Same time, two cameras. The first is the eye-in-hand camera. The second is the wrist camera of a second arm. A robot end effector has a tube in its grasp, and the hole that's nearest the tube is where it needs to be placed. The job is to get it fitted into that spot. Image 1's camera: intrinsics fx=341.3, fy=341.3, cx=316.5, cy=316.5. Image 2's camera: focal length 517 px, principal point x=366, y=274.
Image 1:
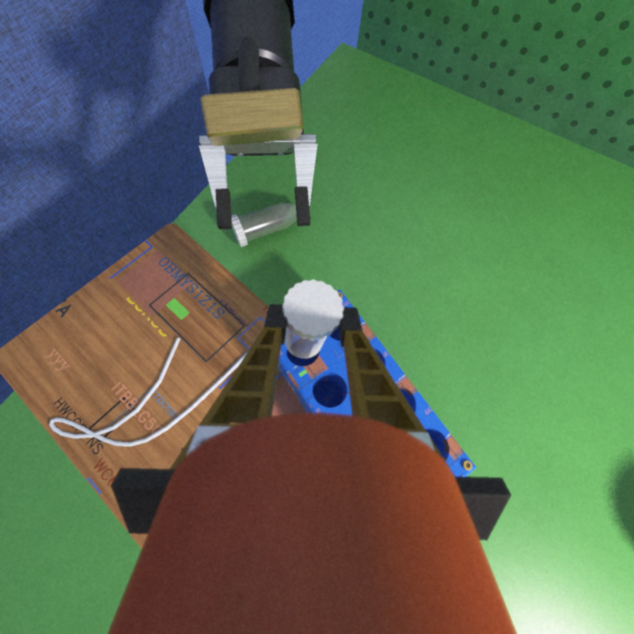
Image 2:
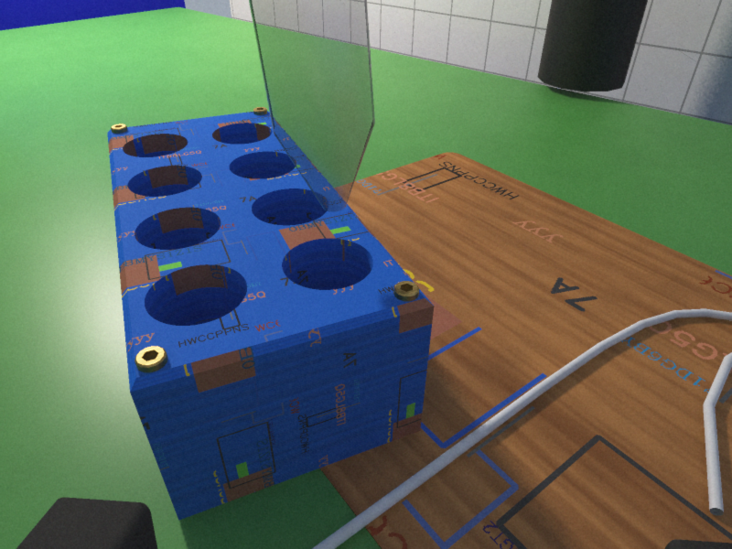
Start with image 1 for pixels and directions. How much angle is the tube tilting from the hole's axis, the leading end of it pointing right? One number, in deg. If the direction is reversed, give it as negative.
-5
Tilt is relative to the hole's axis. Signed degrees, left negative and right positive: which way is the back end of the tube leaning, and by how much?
+5°
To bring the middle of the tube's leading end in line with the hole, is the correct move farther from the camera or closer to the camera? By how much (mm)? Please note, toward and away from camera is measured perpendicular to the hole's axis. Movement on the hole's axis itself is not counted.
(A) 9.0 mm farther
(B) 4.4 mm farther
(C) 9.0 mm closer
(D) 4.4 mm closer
B
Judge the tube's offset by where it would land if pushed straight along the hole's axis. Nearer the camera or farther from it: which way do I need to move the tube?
Farther from it.
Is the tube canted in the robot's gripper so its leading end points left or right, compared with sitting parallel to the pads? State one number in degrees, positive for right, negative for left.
-5
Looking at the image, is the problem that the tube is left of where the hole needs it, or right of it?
It's left of it.
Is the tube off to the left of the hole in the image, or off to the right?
It's off to the left.
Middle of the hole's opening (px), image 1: x=302, y=349
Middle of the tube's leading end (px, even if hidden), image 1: x=300, y=349
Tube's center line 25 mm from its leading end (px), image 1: x=304, y=338
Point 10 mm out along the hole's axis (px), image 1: x=302, y=346
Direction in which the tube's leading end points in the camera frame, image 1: [-0.13, 0.38, 0.92]
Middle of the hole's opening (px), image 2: x=327, y=262
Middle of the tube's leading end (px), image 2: x=334, y=206
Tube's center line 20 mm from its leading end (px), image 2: x=325, y=136
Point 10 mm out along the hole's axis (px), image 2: x=326, y=232
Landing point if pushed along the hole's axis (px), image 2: x=336, y=254
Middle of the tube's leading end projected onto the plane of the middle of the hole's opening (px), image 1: x=300, y=355
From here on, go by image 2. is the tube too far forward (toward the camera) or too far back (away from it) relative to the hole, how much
too far back, 3.9 mm
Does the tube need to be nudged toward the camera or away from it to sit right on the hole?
Toward it
